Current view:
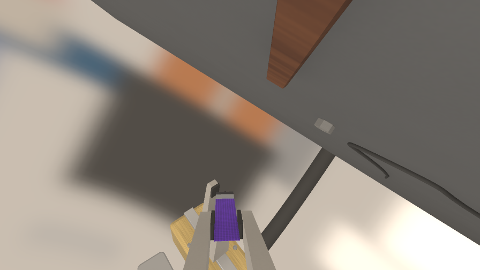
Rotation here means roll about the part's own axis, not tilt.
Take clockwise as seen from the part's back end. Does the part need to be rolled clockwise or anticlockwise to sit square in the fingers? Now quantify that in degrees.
0°
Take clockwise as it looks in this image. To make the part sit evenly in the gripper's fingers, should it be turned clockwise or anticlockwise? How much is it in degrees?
0°
